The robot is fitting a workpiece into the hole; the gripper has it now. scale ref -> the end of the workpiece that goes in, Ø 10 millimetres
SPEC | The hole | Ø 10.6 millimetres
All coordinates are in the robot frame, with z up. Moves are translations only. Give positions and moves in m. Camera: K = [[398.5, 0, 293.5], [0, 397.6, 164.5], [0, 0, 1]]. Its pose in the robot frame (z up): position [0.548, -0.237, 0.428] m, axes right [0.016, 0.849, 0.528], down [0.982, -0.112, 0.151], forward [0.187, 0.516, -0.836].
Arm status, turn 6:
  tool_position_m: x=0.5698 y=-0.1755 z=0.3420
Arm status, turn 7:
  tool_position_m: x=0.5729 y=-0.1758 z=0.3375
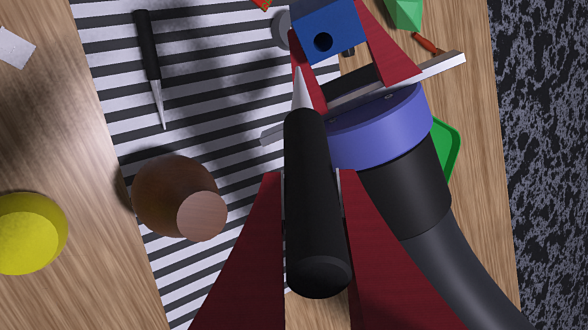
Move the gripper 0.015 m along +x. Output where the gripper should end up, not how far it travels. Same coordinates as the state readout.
x=0.5879 y=-0.1758 z=0.3375

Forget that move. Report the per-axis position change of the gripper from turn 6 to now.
x=0.0031 y=-0.0003 z=-0.0045

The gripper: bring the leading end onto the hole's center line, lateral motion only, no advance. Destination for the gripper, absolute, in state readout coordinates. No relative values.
x=0.5716 y=-0.1629 z=0.3456
